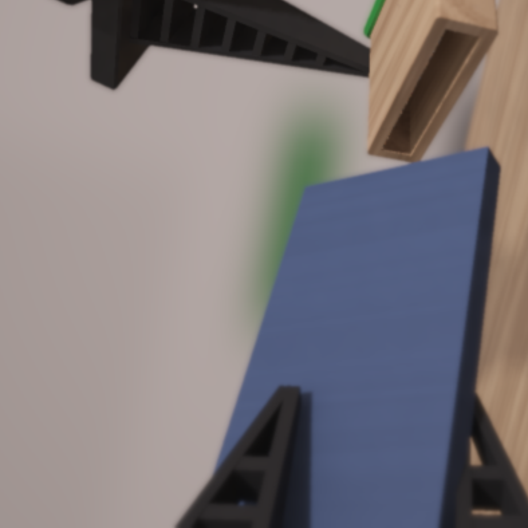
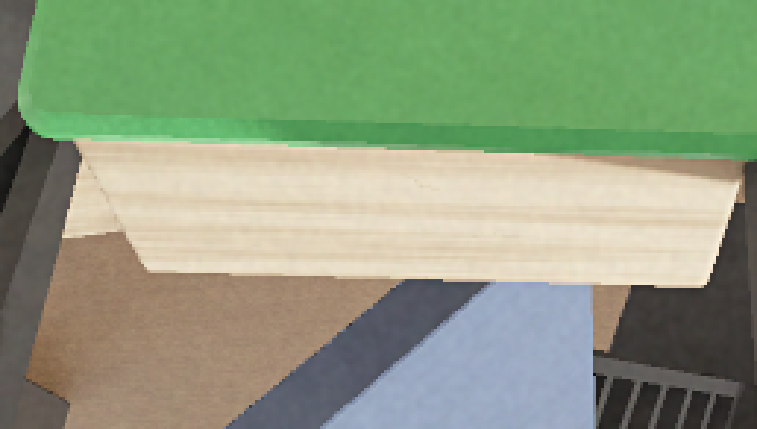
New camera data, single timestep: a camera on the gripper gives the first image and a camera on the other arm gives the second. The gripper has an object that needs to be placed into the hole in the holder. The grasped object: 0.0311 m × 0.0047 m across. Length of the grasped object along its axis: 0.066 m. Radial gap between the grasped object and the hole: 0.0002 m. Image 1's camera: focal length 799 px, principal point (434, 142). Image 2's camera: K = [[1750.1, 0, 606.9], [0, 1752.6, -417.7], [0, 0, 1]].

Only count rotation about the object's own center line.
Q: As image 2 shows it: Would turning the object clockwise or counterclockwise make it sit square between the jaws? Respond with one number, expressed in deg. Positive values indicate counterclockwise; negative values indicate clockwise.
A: 28
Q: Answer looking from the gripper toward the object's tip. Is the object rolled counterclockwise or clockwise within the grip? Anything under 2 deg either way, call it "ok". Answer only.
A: Counterclockwise
